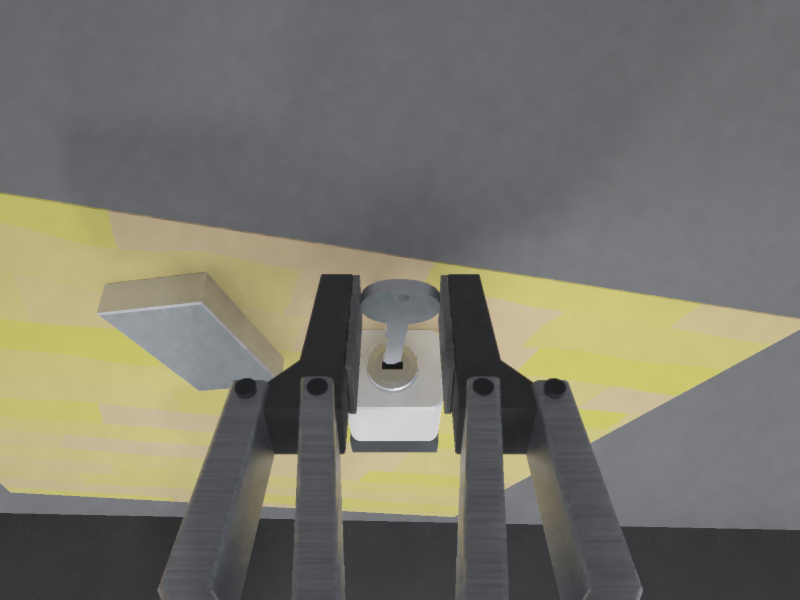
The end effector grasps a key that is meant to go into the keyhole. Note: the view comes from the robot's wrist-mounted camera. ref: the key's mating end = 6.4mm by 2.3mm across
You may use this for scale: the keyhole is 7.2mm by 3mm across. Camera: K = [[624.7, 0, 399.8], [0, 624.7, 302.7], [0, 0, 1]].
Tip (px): x=390, y=360
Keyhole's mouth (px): x=392, y=365
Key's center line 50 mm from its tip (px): x=401, y=293
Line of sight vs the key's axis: 20.6°
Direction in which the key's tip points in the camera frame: [-0.08, 0.43, 0.90]
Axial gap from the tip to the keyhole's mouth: 9.9 mm
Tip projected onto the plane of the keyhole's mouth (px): x=390, y=372

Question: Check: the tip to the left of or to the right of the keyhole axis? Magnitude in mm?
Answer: Left, 0.7 mm

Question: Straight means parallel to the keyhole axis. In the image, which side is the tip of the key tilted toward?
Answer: Left

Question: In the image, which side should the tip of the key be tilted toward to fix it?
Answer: Right

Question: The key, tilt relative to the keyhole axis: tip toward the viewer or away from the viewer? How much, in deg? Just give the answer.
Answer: Away, 4.0°

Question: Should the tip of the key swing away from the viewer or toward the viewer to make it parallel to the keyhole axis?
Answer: Toward

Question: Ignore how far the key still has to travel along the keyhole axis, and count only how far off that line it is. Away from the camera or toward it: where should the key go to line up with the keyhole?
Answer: Away from it

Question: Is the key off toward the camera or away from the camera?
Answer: toward the camera

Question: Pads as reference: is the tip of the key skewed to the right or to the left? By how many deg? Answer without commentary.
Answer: Left, 4.3°
